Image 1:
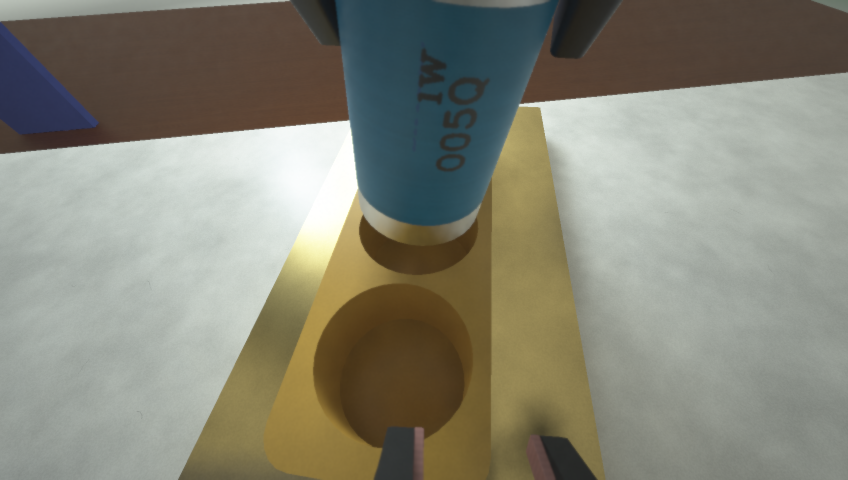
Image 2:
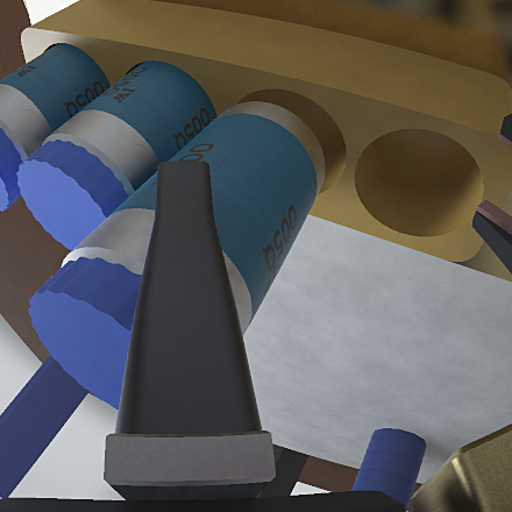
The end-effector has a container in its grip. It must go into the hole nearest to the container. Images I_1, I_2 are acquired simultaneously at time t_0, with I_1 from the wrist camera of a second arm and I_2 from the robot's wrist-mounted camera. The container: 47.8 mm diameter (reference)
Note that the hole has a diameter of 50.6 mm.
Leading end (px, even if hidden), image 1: (419, 199)
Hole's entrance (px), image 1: (418, 223)
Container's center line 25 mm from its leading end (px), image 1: (425, 148)
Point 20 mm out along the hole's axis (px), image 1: (416, 188)
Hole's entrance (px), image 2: (284, 146)
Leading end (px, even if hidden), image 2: (265, 158)
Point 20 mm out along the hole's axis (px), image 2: (265, 176)
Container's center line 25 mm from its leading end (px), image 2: (239, 192)
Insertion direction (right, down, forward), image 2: [0.48, -0.59, 0.65]
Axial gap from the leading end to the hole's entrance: 11 mm
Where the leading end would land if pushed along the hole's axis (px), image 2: (275, 143)
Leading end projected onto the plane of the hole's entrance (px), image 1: (420, 217)

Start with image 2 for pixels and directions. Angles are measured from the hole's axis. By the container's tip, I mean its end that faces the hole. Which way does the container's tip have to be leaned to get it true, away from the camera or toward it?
Toward

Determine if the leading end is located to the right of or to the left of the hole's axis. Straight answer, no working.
Left

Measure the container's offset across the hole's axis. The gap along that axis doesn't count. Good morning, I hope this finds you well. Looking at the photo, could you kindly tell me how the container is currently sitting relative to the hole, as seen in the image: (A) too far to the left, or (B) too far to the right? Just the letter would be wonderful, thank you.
A
